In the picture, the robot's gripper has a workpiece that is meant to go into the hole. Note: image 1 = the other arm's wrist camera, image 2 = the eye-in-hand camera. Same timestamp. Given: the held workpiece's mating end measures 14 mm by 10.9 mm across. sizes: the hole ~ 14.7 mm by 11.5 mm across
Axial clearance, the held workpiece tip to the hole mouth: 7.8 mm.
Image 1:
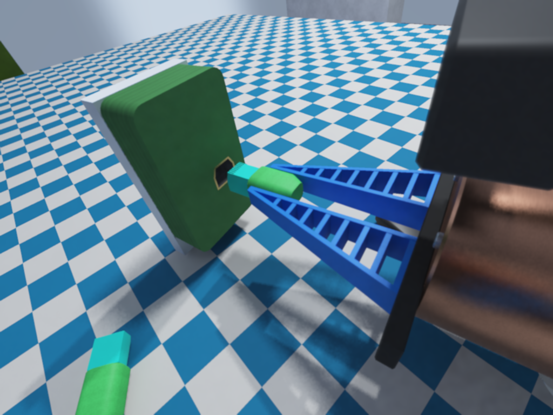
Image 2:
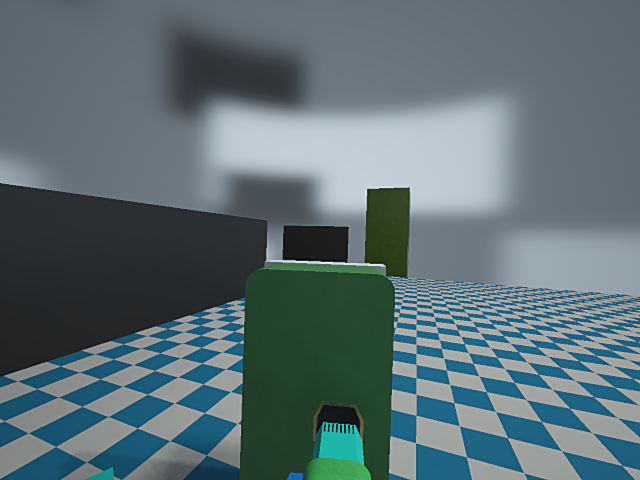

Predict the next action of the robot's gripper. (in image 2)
It's lined up and straight, so guide it straight in.
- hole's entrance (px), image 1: [224, 172]
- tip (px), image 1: [235, 175]
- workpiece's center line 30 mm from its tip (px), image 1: [282, 190]
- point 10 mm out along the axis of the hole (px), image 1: [238, 176]
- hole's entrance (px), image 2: [338, 423]
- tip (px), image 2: [338, 440]
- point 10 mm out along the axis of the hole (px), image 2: [337, 446]
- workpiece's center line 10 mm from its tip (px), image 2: [337, 469]
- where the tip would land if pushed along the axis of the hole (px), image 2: [339, 423]
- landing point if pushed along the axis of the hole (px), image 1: [224, 171]
